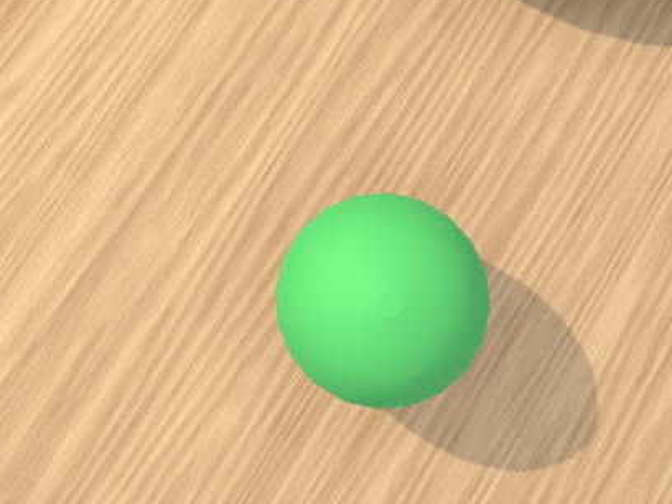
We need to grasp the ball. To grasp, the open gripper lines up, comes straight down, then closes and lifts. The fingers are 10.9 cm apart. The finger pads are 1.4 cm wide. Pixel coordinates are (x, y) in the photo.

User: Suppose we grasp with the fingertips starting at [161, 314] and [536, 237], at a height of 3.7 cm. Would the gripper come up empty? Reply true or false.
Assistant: false
